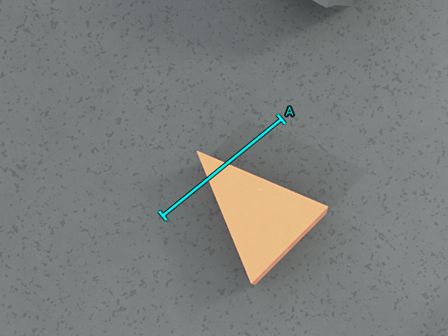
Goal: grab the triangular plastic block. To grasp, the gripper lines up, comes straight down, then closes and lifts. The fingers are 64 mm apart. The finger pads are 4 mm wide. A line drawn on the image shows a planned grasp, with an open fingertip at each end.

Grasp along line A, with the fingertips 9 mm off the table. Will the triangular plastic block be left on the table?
No
